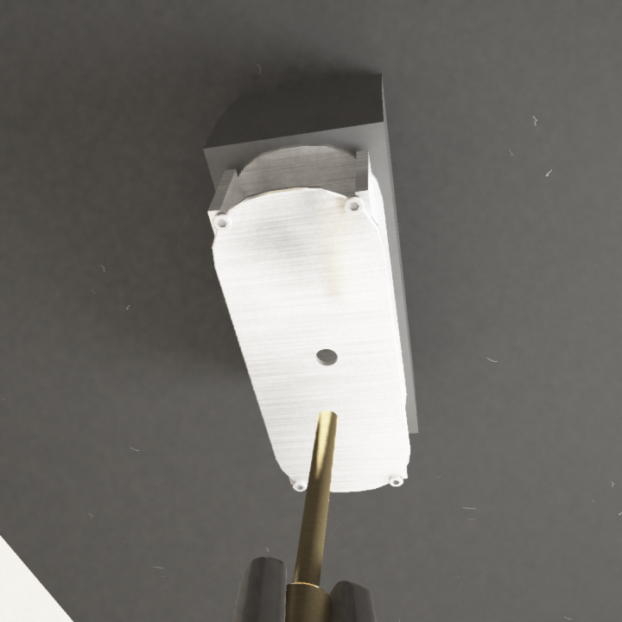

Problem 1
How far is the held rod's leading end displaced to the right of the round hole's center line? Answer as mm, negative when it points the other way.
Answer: 1

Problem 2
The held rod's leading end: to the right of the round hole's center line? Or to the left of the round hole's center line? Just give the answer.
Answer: Right

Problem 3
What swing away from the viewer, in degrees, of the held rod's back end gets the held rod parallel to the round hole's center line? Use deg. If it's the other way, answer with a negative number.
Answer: 1

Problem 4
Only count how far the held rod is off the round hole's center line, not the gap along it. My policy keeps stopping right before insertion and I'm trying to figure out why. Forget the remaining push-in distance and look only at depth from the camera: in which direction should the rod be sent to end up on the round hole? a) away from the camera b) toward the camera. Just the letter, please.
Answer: a

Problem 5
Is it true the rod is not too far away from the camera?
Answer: Yes
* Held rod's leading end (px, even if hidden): [328, 416]
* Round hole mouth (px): [326, 357]
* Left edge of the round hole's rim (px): [315, 356]
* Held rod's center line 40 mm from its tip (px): [307, 570]
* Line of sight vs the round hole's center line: 41°
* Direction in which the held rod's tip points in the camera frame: [0.12, -0.59, 0.80]
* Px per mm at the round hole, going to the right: 3.7
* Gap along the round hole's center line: 24 mm
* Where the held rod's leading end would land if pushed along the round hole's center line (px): [332, 349]
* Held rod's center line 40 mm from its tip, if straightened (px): [317, 574]
